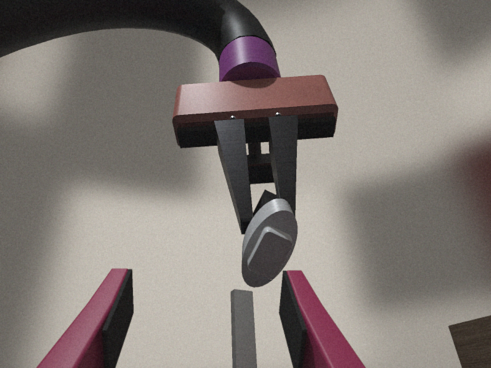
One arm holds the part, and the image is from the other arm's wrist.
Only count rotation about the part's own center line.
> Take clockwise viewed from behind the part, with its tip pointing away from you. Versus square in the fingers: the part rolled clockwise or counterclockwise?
Counterclockwise
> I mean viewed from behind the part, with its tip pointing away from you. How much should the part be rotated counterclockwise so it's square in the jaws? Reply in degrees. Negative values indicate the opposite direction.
-30
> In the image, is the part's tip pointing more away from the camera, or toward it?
Toward
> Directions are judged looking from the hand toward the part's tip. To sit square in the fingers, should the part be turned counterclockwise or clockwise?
Clockwise
